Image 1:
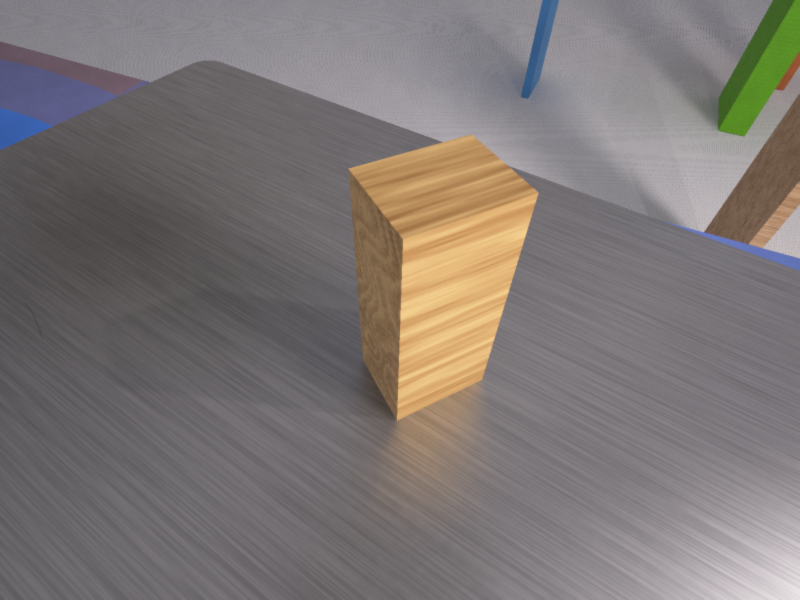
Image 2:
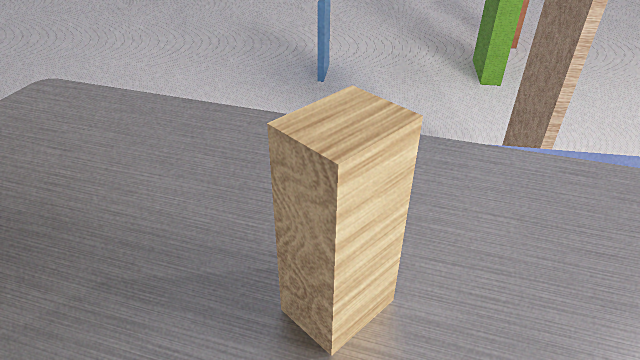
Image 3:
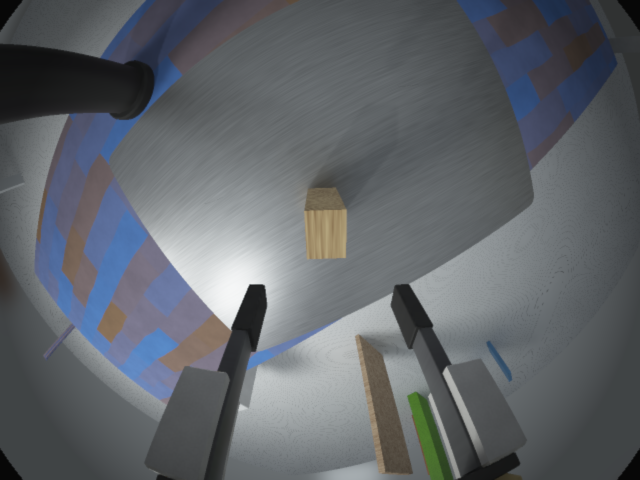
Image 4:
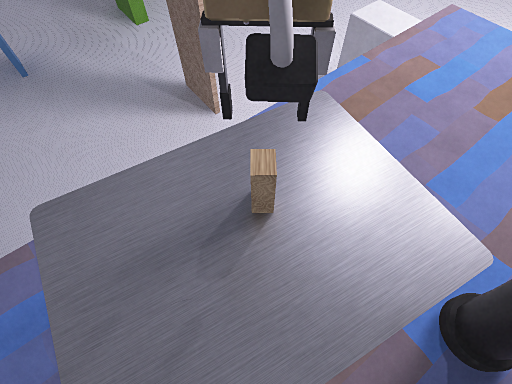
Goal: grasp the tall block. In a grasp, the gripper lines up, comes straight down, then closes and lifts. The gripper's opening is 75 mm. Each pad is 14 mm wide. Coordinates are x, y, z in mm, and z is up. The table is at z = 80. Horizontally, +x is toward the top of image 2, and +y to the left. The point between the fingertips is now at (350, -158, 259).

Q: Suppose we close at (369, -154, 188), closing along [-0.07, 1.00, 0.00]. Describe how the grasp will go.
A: The fingers miss it, and close on air.
